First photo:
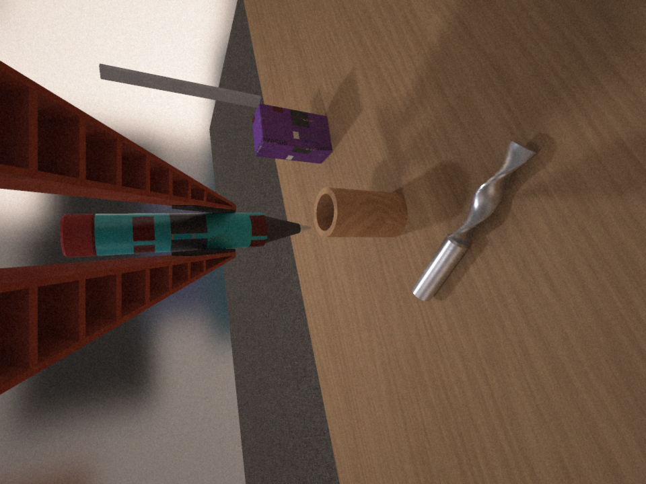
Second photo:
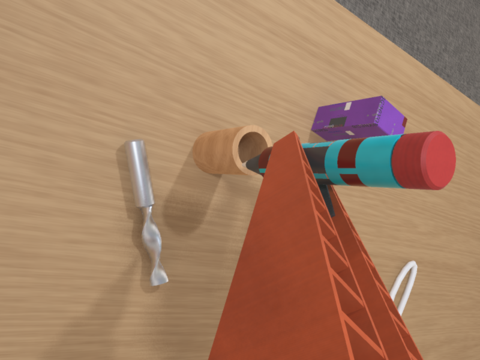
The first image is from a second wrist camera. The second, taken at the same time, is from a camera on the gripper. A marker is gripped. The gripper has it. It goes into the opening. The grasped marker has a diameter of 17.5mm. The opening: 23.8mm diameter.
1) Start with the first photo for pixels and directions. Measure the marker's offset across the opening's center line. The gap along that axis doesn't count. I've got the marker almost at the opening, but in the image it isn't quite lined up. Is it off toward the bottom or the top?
bottom

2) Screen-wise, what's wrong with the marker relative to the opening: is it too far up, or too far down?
It's too far down on the screen.

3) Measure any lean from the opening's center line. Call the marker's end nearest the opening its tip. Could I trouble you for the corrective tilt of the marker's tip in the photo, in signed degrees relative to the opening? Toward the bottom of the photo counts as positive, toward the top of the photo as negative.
+2°

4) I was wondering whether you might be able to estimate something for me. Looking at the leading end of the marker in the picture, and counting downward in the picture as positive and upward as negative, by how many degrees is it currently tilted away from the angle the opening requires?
-2°

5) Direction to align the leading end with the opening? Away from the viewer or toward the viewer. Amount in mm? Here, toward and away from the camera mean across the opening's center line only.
away, 22.2 mm

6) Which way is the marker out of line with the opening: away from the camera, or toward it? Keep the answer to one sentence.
It is out of line toward the camera.

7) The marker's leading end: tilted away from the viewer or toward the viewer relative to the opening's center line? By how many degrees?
away, 1°
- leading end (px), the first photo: (310, 228)
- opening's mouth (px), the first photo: (324, 212)
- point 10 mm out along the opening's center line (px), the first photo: (310, 211)
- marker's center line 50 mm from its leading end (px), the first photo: (218, 230)
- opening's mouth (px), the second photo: (253, 150)
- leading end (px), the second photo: (243, 164)
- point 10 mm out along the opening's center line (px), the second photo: (263, 149)
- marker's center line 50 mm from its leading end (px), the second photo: (303, 163)
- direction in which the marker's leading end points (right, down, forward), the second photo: [-0.52, -0.02, 0.85]
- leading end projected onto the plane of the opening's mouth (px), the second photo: (223, 164)
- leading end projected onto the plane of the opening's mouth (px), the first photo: (342, 228)
